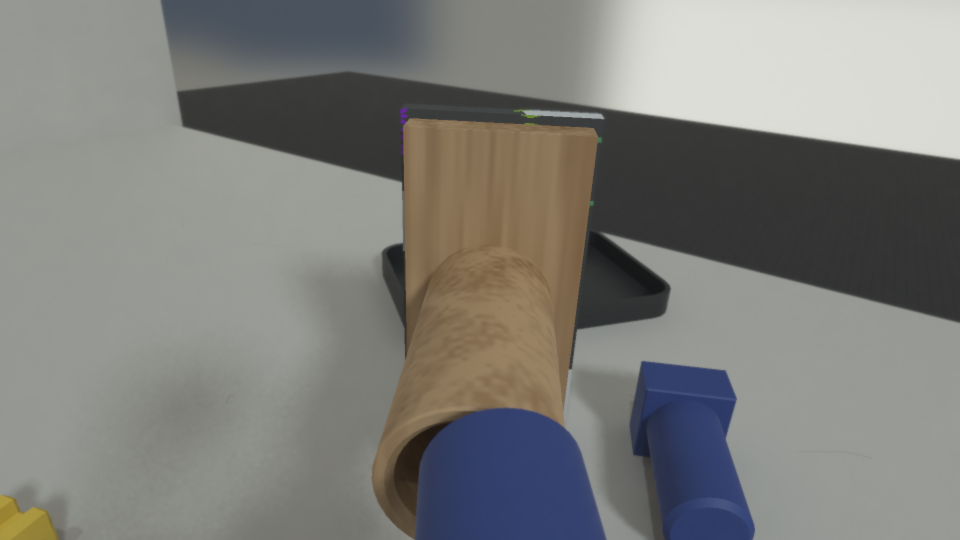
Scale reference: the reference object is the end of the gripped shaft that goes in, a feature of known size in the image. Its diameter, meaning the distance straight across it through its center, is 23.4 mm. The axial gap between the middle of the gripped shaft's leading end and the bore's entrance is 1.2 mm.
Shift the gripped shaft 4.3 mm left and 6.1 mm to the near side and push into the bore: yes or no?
No. That move goes the wrong way. Swing the gripped shaft's tail end 6° left, pivoting on its tip. Shift the gripped shaft 4.3 mm left and 6.1 mm to the far side. Then slide it straight in.

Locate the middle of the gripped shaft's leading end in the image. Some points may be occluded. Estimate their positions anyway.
(500, 466)

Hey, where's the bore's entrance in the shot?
(469, 488)

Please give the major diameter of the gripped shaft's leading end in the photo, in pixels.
138 px

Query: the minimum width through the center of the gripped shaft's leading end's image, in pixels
106 px

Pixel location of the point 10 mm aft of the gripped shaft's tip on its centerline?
(506, 521)

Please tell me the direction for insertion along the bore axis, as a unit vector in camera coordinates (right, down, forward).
[0.06, -0.43, 0.90]

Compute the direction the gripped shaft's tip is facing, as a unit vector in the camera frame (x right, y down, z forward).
[-0.05, -0.41, 0.91]

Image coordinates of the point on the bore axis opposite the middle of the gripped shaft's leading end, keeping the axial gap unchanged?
(469, 494)

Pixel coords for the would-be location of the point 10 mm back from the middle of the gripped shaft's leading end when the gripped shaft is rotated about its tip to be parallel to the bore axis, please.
(498, 522)
